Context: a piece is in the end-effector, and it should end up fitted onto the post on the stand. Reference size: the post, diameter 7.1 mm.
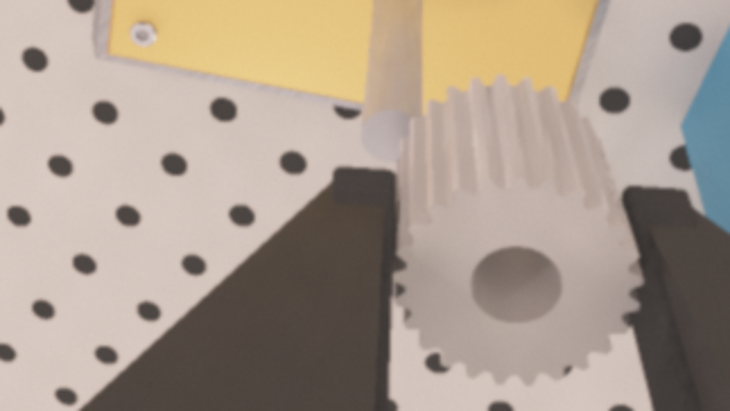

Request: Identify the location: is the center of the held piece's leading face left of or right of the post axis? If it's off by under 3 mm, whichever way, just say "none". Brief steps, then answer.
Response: Leading end at (499, 168), post at (391, 136)
Gap along the axis ≈ 2.0 mm
Pushed straight on, it lands at (498, 158)
Its miss has a component of 105.6 px right
Scale that way ≈ 8.8 px/mm
Offset = 105.6 / 8.8 = 12.0 mm
Answer: Right

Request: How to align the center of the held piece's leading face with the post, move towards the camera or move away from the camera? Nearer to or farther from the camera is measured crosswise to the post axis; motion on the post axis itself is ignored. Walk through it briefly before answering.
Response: Leading end at (499, 168), post at (391, 136)
Gap along the axis ≈ 2.0 mm
Pushed straight on, it lands at (498, 158)
Its miss has a component of 23.9 px away from the camera
Scale that way ≈ 7.46 px/mm
Offset = 23.9 / 7.46 = 3.2 mm
Answer: Towards

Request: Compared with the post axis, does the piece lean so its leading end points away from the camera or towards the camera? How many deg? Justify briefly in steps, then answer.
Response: If it were straight, the piece would be seen about 34° from end-on
It's seen about 30° from end-on
Its tail end leans 34 - 30 = 4° towards the camera, so its leading end points away from the camera
Answer: 4 deg away

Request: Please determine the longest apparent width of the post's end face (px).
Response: 62

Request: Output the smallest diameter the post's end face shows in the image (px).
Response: 53

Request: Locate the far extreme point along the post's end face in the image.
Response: (393, 163)

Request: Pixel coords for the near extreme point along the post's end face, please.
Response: (390, 109)

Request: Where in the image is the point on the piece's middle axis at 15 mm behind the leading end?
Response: (510, 244)

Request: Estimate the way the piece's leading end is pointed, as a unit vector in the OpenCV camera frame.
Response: [0.09, -0.33, 0.94]

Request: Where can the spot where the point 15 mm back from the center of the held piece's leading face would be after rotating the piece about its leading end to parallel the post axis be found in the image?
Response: (510, 253)
